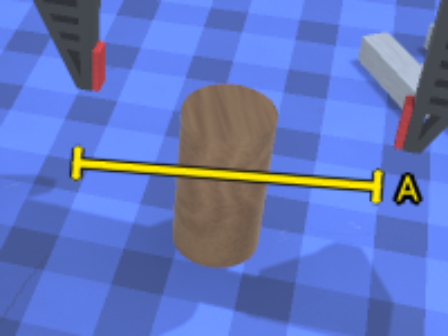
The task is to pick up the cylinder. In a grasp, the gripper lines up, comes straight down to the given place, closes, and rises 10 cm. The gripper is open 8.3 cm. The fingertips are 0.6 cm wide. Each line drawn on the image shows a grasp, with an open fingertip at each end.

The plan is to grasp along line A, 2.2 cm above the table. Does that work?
Yes
